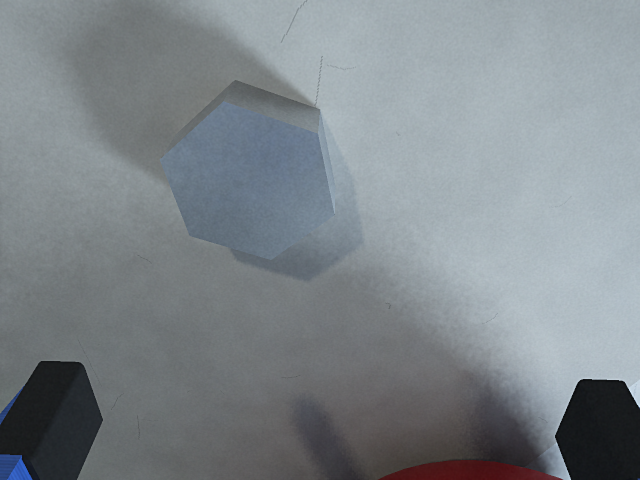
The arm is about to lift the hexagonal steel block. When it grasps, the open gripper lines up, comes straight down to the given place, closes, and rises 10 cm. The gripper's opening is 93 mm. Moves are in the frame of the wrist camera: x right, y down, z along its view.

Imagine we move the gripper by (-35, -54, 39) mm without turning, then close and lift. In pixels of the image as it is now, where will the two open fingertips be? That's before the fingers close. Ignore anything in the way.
(25, 155) and (366, 164)

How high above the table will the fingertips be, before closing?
11 mm

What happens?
It's held firmly, and lifts cleanly.
